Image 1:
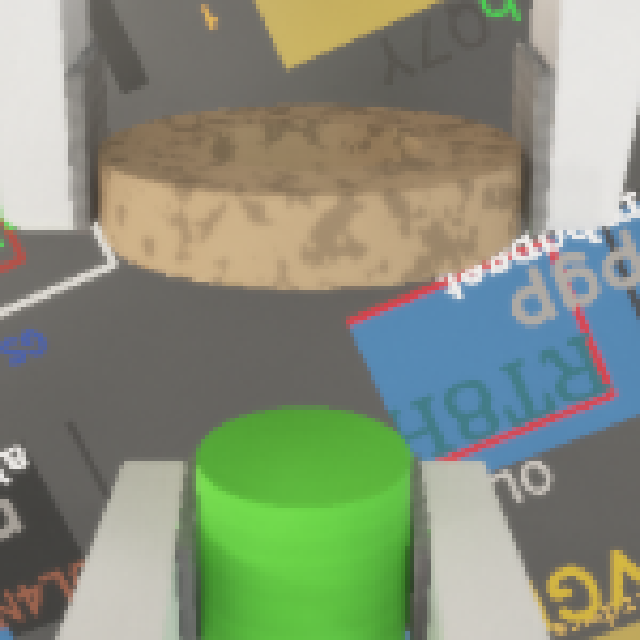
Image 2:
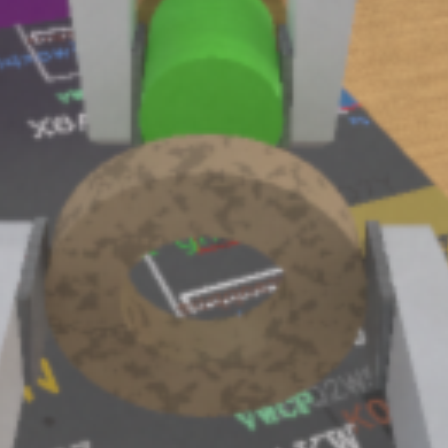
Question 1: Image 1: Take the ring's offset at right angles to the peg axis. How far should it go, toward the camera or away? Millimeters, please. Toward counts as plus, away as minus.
+9.9 mm
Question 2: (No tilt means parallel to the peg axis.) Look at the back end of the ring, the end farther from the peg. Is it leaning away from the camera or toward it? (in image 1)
Away
